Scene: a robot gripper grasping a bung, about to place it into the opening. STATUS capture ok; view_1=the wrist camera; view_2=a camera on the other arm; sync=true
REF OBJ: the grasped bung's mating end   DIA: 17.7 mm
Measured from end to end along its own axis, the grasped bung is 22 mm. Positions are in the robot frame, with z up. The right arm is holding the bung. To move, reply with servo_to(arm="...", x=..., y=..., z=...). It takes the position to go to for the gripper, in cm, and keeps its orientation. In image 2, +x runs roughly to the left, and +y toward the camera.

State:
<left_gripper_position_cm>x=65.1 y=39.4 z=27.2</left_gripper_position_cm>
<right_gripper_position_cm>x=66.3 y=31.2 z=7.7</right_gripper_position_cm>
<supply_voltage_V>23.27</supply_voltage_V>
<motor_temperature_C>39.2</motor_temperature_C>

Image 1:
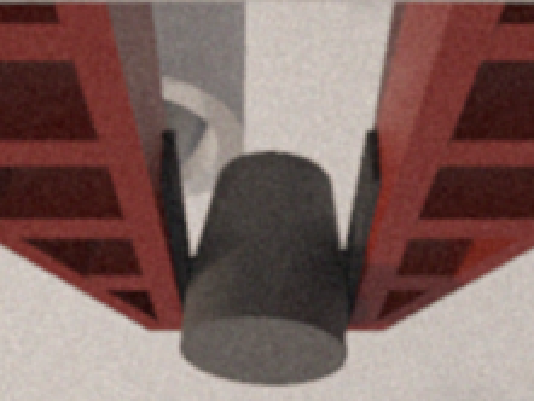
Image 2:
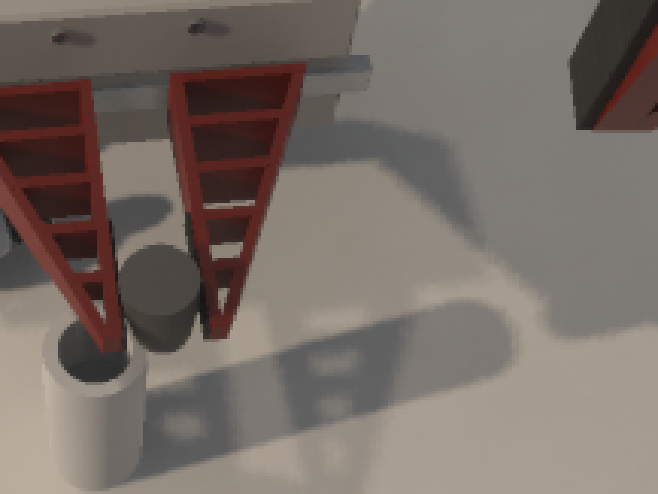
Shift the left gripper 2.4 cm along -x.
servo_to(arm="left", x=62.7, y=39.4, z=27.2)
